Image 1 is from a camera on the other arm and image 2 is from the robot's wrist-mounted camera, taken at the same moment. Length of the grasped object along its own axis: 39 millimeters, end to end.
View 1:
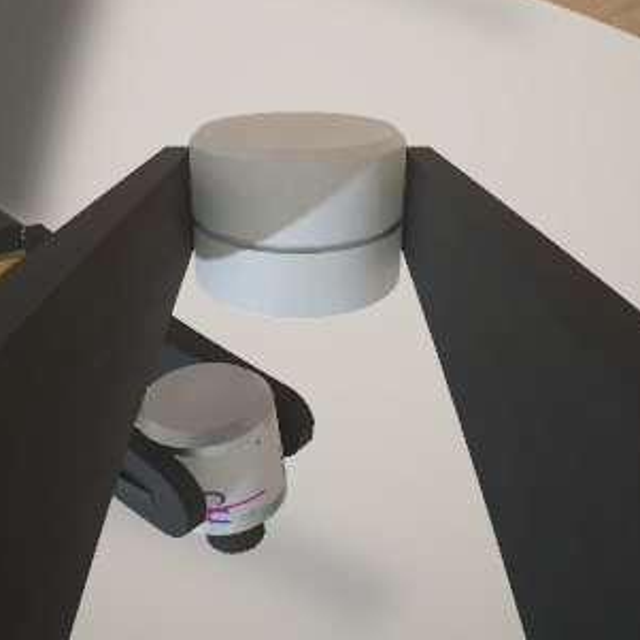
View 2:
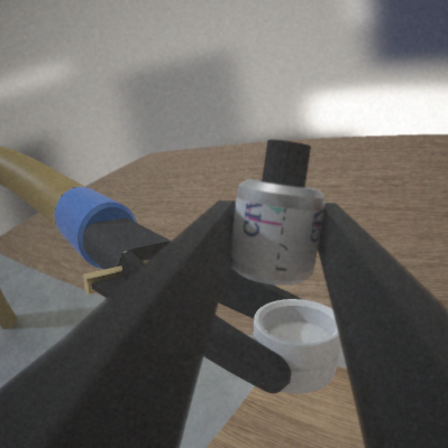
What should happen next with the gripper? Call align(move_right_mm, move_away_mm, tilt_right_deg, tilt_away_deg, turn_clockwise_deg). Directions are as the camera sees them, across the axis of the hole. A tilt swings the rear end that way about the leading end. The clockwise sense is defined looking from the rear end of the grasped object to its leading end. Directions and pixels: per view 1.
align(17.3, 0.5, -6, 0, 0)

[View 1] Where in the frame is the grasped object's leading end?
(201, 394)

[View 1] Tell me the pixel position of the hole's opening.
(297, 271)

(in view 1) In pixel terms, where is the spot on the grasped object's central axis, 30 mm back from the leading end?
(228, 506)

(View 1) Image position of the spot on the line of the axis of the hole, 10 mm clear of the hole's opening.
(297, 324)

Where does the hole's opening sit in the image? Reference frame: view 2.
(299, 319)

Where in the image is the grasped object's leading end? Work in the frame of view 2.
(270, 272)

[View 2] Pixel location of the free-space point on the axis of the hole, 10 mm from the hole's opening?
(302, 295)

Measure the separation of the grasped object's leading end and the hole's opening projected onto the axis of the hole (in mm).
23.8 mm

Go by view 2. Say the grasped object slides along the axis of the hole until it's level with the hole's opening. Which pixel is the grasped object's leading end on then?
(265, 336)

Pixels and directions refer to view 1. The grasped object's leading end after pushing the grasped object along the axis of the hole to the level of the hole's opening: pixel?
(191, 275)

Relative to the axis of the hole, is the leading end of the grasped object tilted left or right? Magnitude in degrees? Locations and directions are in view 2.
Left, 4°
